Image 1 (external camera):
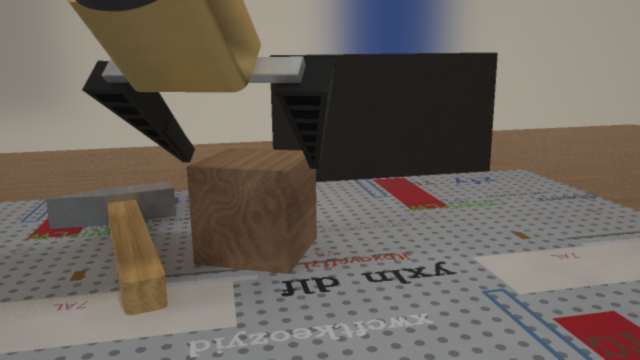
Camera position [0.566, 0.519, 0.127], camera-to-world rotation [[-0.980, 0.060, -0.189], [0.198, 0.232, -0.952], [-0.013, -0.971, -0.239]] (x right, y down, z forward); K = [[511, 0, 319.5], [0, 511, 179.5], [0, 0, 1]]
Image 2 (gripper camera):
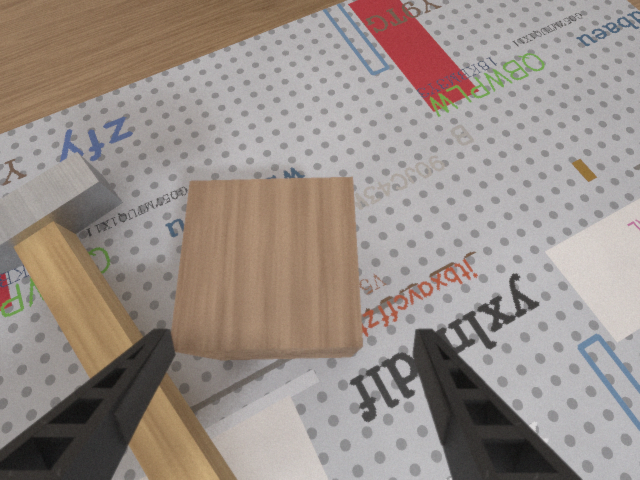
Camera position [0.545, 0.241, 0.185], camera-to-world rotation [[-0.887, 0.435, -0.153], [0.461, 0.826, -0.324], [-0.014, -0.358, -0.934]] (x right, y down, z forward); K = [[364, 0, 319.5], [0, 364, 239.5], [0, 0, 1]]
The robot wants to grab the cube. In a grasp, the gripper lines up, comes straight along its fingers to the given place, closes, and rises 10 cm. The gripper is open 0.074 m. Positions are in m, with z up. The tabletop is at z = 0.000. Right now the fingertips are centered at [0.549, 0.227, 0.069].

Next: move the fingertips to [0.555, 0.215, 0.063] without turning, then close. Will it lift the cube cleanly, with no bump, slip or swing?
Yes

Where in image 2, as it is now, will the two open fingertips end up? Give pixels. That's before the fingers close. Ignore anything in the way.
[150, 319] and [373, 319]

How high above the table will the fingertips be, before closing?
0.063 m

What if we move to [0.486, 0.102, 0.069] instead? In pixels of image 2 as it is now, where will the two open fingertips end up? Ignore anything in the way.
[214, 18] and [380, 16]

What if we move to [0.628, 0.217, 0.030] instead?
[9, 428] and [200, 428]
